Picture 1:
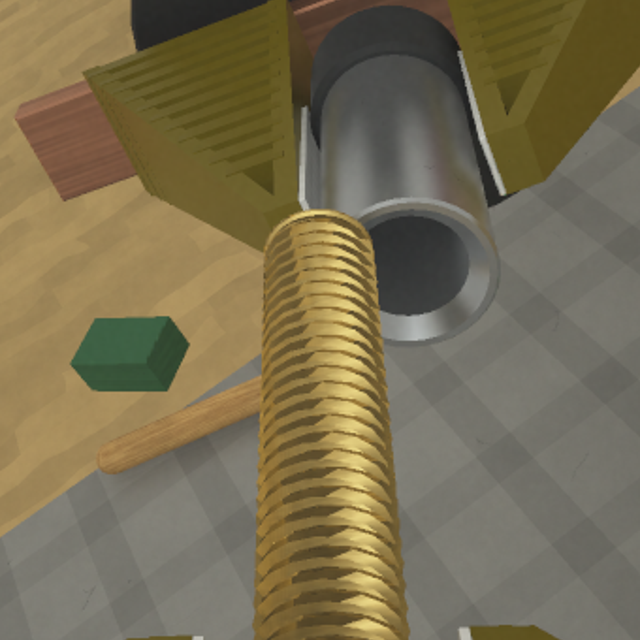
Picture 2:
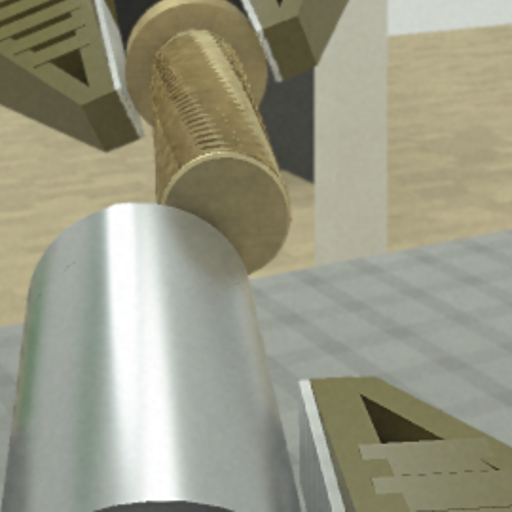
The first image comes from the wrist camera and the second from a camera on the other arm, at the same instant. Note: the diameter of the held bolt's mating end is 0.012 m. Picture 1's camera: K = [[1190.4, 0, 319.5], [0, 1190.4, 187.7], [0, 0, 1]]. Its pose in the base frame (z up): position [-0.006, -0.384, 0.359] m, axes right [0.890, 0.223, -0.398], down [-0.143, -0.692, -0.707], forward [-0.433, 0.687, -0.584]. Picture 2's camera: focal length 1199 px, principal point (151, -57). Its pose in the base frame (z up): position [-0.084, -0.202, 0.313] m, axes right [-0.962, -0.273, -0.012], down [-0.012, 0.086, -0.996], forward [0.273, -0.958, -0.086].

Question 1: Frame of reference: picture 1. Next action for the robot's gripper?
Swing the held bolt's back end 6.5 degrees to the near side, pivoting on its leading end. Move the held bolt 9.7 mm right and 4.7 mm to the far side. Then push it straight in.
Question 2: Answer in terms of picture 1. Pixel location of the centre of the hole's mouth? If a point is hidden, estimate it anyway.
(410, 277)
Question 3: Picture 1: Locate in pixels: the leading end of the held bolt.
(319, 249)
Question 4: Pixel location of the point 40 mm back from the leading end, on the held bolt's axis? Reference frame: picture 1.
(329, 567)
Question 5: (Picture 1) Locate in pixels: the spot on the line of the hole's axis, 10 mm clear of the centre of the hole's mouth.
(416, 332)
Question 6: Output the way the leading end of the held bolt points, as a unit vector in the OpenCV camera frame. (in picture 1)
[-0.02, -0.59, 0.81]
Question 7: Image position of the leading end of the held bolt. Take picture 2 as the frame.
(225, 218)
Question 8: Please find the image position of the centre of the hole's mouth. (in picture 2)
(140, 304)
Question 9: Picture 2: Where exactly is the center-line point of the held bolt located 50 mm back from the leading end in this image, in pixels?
(197, 78)
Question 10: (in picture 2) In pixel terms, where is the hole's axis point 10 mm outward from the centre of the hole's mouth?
(137, 248)
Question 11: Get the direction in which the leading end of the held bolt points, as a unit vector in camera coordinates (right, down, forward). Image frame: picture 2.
[0.01, 0.13, -0.99]
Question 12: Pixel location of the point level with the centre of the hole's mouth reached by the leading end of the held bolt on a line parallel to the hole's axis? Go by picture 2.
(226, 222)
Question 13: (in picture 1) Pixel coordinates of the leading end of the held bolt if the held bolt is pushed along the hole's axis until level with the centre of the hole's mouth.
(319, 245)
